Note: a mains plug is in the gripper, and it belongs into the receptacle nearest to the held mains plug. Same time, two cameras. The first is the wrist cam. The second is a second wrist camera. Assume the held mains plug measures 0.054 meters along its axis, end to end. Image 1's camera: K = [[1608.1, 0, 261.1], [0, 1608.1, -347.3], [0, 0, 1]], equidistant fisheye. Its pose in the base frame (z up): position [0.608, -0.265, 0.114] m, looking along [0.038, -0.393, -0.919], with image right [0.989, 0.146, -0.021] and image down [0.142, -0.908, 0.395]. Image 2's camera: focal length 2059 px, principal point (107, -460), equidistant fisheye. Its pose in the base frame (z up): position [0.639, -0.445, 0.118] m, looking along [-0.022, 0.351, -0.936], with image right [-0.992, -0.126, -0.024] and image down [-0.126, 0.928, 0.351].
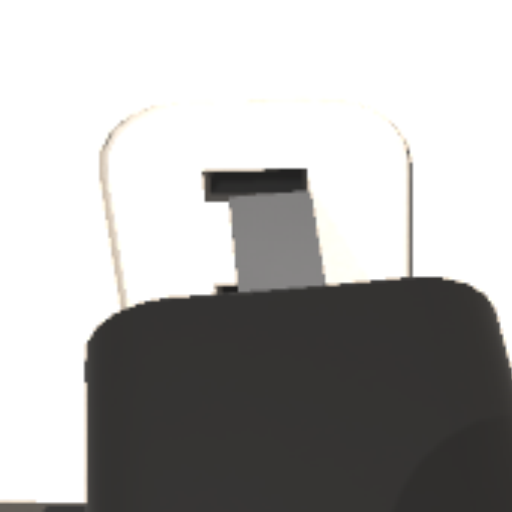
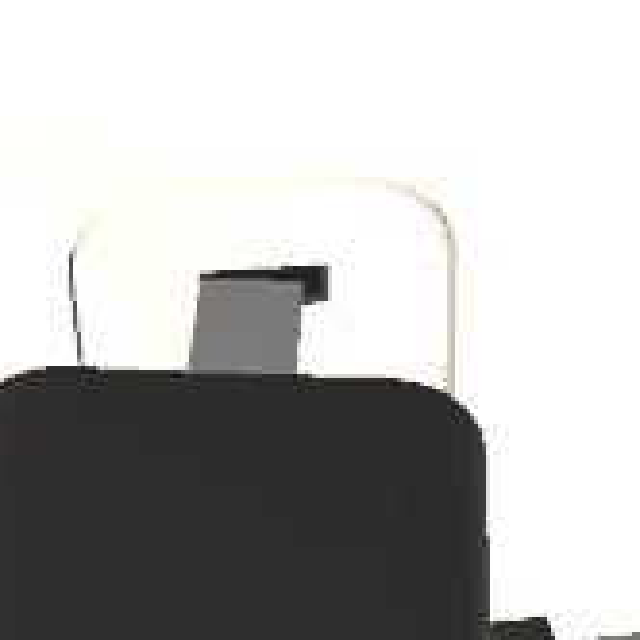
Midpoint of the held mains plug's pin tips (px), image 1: (272, 253)
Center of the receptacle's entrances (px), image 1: (260, 243)
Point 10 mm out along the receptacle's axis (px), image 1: (257, 334)
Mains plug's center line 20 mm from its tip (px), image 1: (297, 450)
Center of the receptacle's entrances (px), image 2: (267, 360)
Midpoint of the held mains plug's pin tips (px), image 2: (253, 360)
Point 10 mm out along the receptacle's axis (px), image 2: (273, 471)
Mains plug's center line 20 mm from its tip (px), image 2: (227, 591)
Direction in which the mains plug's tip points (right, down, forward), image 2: [0.13, -0.33, 0.94]
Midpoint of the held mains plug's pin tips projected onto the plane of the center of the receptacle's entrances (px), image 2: (253, 354)
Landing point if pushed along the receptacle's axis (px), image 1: (272, 248)
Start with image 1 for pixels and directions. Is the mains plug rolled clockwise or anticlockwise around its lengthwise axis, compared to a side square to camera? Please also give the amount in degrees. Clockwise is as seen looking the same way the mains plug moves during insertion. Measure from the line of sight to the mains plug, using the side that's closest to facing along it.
Clockwise, 3°
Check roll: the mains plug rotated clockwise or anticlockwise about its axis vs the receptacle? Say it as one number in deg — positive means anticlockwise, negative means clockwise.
-1
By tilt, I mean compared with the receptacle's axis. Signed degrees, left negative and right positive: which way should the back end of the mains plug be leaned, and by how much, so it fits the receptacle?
-6°
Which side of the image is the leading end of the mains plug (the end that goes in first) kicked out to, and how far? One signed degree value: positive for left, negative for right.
6°
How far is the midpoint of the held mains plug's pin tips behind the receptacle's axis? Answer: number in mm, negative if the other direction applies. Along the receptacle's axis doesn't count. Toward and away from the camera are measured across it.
0.6
